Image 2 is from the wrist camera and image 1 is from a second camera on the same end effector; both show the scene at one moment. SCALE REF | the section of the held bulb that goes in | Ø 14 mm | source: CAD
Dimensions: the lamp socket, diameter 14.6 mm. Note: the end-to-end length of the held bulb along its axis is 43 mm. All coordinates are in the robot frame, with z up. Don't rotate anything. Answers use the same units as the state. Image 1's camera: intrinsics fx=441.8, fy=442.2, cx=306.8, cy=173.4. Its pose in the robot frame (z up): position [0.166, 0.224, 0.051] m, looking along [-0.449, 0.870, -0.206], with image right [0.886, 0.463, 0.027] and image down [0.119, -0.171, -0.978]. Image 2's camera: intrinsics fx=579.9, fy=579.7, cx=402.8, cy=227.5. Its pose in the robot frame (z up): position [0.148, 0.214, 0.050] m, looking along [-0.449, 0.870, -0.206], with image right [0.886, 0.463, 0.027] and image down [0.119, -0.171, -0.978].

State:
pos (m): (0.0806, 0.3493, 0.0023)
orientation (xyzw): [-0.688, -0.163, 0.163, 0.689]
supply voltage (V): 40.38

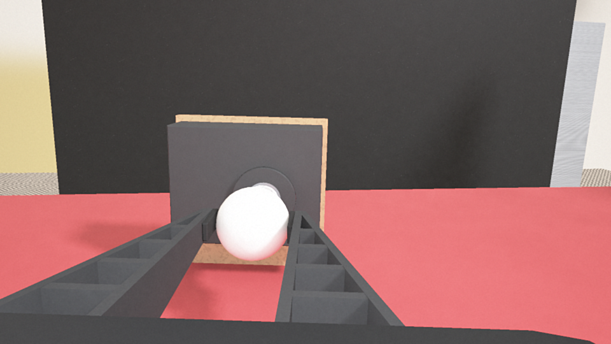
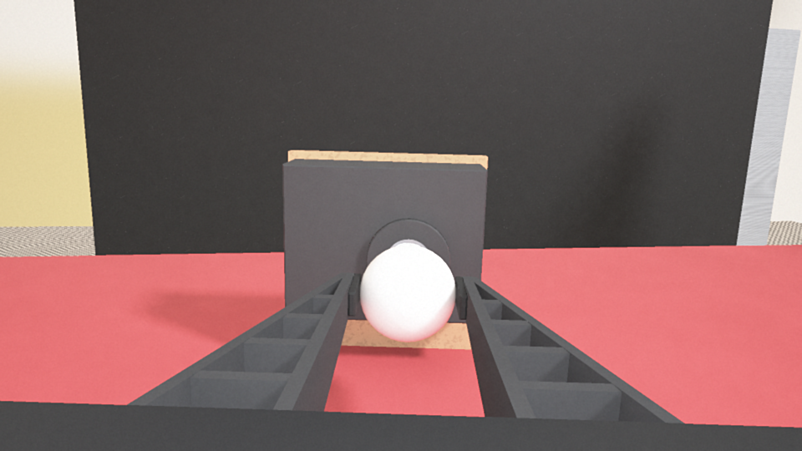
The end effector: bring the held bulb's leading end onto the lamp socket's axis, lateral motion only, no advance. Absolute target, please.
(0.0806, 0.3493, 0.0022)

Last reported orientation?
[-0.688, -0.163, 0.163, 0.689]
